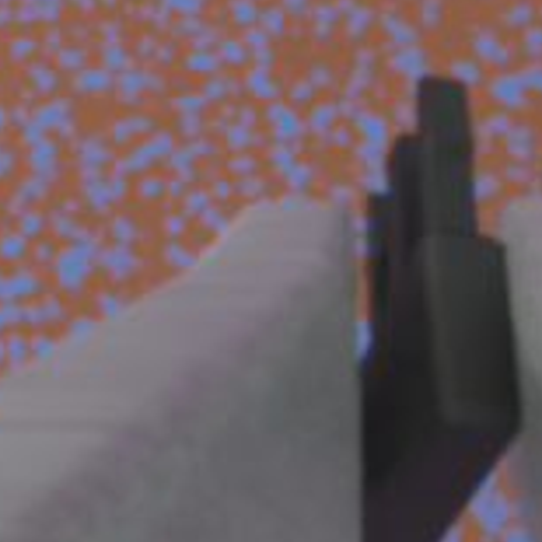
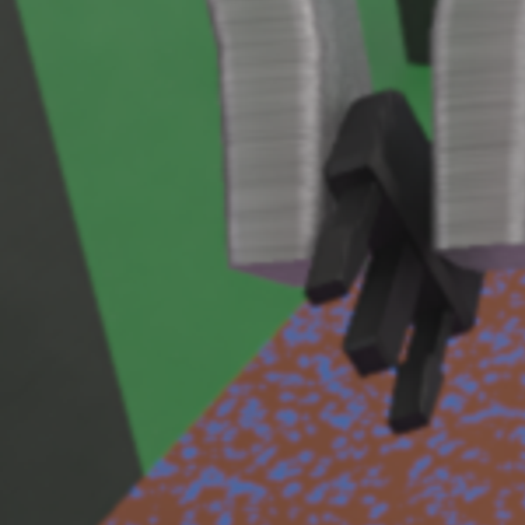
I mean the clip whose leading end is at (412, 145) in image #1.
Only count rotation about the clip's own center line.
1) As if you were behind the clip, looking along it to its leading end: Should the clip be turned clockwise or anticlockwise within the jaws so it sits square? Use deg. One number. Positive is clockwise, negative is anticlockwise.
-16

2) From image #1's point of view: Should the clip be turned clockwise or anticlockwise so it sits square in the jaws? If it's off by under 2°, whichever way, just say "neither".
Anticlockwise

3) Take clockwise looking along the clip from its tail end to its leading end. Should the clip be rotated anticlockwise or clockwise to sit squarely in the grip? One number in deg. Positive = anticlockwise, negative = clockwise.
16
